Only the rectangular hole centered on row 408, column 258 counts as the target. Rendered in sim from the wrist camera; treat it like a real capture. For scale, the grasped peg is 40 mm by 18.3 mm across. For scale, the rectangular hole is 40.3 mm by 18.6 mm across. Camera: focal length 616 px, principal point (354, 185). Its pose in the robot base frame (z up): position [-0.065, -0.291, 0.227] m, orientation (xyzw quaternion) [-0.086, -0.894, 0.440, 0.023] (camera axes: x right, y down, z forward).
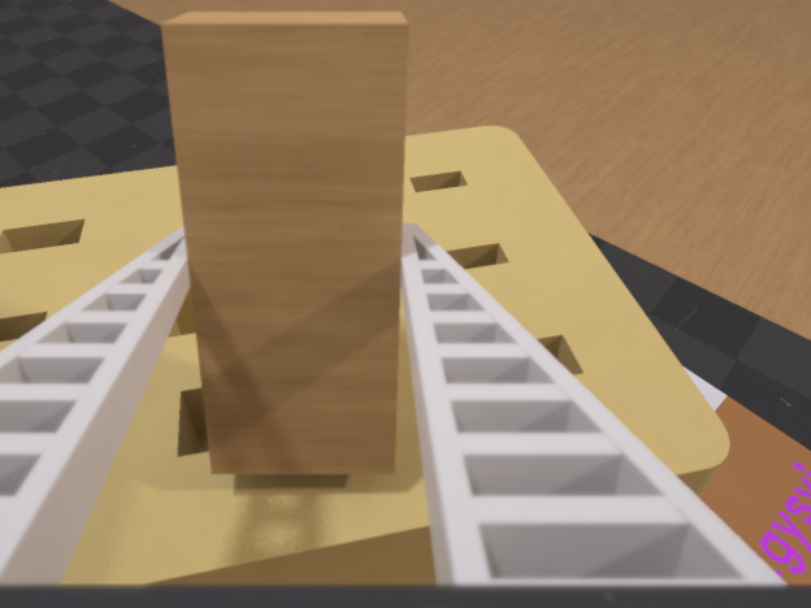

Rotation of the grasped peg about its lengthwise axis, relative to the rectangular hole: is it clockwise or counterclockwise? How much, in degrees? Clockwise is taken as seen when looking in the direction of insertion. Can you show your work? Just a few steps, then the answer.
Across its tip, its midline runs from (220, 442) to (392, 442)
Matched to the rectangular hole, that would run from (218, 453) to (390, 431)
So it's rolled about 10° clockwise
=> Clockwise, 10°

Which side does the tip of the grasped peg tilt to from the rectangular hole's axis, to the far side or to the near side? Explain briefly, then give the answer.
If it were straight, the grasped peg would be seen about 30° from end-on
It's seen about 46° from end-on
Its top leans 46 - 30 = 16° to the far side, so its tip points to the near side
=> Near side

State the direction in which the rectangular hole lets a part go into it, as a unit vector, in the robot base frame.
[0.00, 0.00, -1.00]

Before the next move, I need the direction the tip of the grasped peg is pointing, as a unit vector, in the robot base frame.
[0.08, 0.27, -0.96]

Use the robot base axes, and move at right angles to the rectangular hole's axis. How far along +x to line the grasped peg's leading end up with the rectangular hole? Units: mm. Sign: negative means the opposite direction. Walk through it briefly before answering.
Move right ≈ -9.6 mm, along [-1.00, -0.09, 0.00]
Move to the far side ≈ 16.7 mm, along [0.09, -1.00, 0.00]
x: -9.6 × -1.0 + 16.7 × 0.09 = 11.1 mm
=> +11.1

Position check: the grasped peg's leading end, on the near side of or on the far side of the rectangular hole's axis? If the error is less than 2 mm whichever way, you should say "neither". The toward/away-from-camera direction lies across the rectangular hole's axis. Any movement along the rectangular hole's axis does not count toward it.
Near side

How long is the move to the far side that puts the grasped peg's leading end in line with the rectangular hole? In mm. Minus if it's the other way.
+16.7

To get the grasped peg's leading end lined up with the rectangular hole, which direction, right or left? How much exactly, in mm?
Left, 9.6 mm

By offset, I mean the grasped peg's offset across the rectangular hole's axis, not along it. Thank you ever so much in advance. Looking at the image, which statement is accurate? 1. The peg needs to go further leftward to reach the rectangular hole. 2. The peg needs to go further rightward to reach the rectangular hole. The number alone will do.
1

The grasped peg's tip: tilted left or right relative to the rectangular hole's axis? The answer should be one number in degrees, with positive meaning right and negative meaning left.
-6

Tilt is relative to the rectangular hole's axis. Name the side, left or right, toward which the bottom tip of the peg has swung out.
left
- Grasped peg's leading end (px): (306, 442)
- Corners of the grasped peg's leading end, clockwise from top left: (227, 414), (390, 414), (394, 474), (211, 474)
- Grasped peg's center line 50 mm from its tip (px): (299, 250)
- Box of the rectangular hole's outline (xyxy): [177, 365, 341, 457]
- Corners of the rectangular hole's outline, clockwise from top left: (180, 391), (331, 365), (341, 427), (177, 457)
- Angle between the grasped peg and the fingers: 90°
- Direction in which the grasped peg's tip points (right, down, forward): [0.00, 0.93, 0.37]
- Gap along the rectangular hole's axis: 7.0 mm
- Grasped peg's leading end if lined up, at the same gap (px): (255, 392)
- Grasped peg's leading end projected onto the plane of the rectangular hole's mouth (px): (308, 458)
